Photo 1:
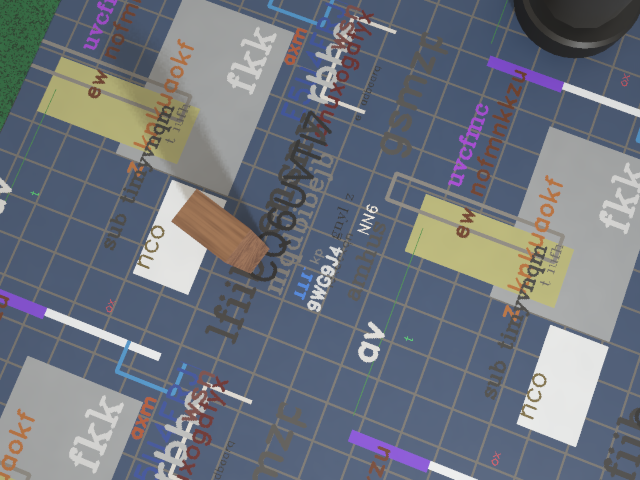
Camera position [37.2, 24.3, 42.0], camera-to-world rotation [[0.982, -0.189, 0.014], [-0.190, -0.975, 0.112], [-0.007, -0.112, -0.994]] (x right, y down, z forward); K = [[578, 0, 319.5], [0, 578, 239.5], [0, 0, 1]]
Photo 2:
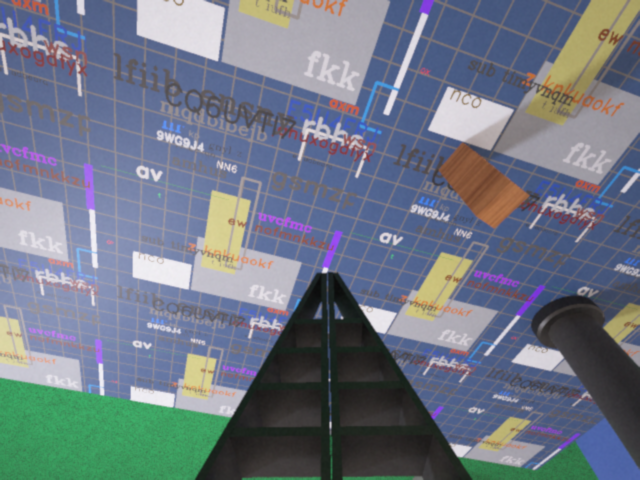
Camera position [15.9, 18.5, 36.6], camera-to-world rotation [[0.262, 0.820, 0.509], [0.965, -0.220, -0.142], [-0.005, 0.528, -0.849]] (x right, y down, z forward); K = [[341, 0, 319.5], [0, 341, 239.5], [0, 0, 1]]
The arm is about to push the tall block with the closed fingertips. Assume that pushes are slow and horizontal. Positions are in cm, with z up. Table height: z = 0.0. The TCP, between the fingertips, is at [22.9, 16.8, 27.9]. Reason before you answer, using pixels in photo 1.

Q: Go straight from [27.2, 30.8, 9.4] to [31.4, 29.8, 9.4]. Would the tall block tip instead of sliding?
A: Center of mass: [227, 237]
Path: [130, 225] to [205, 228]
The push is 9.4 cm up, and the edge of the base is 2.2 cm past the center of mass.
Tipping takes table friction over about 0.2, and most tables have more.
Answer: Yes
